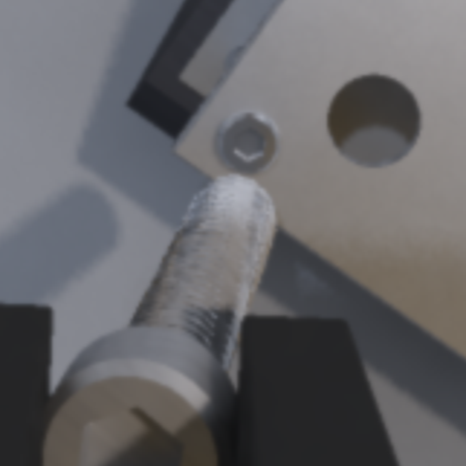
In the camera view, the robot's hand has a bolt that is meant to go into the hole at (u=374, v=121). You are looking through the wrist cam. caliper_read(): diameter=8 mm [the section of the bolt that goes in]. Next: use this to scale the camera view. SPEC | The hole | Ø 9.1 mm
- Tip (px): (233, 217)
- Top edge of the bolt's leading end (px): (233, 175)
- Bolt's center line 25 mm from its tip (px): (196, 306)
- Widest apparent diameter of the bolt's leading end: 86 px
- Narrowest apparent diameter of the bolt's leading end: 83 px
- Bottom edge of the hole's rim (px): (374, 167)
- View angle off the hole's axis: 14°
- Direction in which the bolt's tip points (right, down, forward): [0.13, -0.02, 0.99]
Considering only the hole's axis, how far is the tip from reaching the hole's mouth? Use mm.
Hard to tell when looking along the axis: probably 4 to 24 mm. A side view would settle it.
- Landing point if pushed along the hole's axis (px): (233, 177)
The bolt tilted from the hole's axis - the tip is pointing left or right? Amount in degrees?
7° right
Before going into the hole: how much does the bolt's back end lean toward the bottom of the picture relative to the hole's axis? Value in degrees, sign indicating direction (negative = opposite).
-1
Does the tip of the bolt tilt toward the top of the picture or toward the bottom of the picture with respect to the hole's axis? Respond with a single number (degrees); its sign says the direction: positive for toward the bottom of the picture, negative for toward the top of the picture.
1
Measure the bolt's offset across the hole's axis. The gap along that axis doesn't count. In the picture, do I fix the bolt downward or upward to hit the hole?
Fix it upward in the picture.
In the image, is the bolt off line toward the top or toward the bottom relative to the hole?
Toward the bottom
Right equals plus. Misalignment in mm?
-13.6 mm
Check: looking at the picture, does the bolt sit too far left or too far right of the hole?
Too far left
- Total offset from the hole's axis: 14.7 mm
